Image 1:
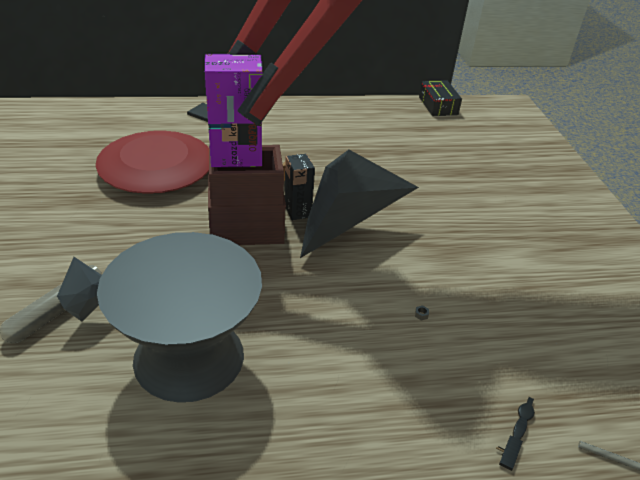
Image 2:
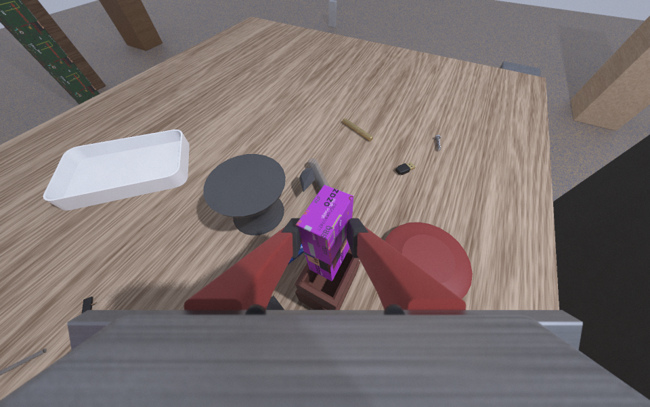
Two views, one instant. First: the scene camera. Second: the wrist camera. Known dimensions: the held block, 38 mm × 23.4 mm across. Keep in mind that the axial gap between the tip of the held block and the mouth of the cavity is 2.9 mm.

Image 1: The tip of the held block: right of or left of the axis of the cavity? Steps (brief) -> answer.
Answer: Bottom at x=236, y=157, cavity at x=245, y=158
Gap along the axis ≈ 2.9 mm
Pushed straight in, it lands at x=236, y=160
Its miss has a component of 9.4 px left
Scale that way ≈ 1.3 px/mm
Offset = 9.4 / 1.3 = 7.2 mm
So: Left
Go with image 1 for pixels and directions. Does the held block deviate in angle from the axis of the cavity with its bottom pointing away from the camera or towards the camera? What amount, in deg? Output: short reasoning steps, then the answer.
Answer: Bottom at x=236, y=157
50 mm back along its center line: x=234, y=100
If it were straight, that would be at x=234, y=98
The difference has a component of 2.3 px towards the camera
At about 0.65 px/mm, that's 2.3 / 0.65 = 3.5 mm
Its top leans asin(3.5 / 50) = 4° that way, so its bottom points away from the camera
So: 4° away
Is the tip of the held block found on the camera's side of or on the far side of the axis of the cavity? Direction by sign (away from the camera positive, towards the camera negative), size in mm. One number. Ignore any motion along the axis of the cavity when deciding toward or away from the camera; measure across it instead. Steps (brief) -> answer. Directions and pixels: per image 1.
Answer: Image 1: bottom at x=236, y=157, cavity at x=245, y=158
Image 2: bottom at x=330, y=257, cavity at x=329, y=267
Let g be the gap along the axis, d the offset away from image 1's camera, and s the offset to the right in image 1
s ≈ -7.2 mm
In image 1 it looks 0.8 mm out along the axis: 0.85 g + 0.53 d = 0.8
In image 2 it looks 0.4 mm across the axis (right is positive): 0.9 d - 0.44 s = 0.4
Solving: g = 2.9 mm, d = -3.1 mm
So: -3.1
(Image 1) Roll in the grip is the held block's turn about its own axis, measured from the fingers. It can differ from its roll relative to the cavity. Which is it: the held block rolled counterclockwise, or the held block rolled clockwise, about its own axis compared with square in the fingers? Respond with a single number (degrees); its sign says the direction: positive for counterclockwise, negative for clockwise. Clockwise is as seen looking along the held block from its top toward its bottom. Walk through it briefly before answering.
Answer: Across its bottom, its midline runs from x=211, y=158 to x=260, y=157
Square in the fingers, that would run from x=214, y=165 to x=257, y=150
So it's rolled about 29° clockwise
So: -29
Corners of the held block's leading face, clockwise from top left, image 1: x=211, y=149, x=259, y=148, x=261, y=166, x=211, y=166
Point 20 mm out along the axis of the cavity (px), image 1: x=245, y=136
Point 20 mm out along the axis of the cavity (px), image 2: x=330, y=259
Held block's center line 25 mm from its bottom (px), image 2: x=329, y=245
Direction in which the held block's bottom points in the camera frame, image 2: [0.06, 0.60, 0.80]
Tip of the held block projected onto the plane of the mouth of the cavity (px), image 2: x=330, y=258
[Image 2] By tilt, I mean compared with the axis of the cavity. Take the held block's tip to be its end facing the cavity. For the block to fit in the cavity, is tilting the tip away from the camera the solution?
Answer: Yes
